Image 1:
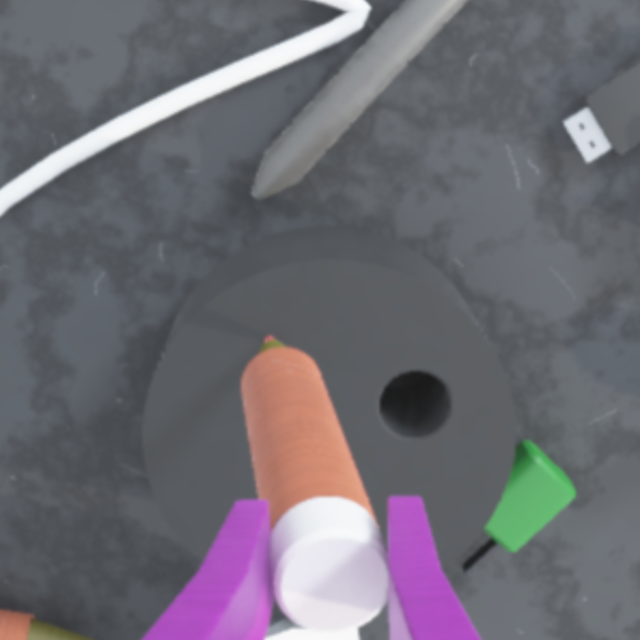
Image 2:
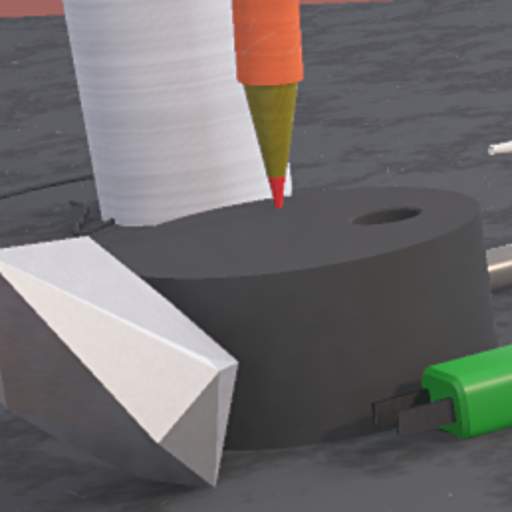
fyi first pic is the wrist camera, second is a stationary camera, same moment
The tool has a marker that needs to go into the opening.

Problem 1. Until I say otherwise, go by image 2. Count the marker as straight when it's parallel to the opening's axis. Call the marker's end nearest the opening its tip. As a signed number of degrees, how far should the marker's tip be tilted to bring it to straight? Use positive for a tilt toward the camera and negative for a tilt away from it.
+2°
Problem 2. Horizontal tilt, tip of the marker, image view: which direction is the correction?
Right
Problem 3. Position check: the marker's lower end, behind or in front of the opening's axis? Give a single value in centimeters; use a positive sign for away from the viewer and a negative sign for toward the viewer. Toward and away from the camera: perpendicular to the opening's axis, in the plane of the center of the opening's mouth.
3.12
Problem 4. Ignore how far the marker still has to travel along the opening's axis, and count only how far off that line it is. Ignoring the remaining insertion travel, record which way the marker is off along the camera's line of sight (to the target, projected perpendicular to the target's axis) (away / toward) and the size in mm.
Away, 31.2 mm
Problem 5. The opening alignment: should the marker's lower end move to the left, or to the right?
right
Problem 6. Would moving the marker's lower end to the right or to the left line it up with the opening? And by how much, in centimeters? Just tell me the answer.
right, 2.84 cm
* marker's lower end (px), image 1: (269, 339)
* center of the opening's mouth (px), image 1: (414, 405)
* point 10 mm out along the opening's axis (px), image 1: (419, 418)
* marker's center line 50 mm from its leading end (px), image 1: (287, 407)
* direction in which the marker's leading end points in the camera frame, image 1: [-0.18, -0.30, 0.94]
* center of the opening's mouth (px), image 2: (385, 215)
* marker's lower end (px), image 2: (278, 207)
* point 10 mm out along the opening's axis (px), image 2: (380, 179)
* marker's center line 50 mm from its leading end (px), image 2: (266, 27)
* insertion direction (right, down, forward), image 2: [0.11, 0.95, 0.31]
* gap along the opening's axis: 0.02 cm
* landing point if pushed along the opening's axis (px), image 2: (278, 208)
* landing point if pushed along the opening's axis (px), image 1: (269, 339)
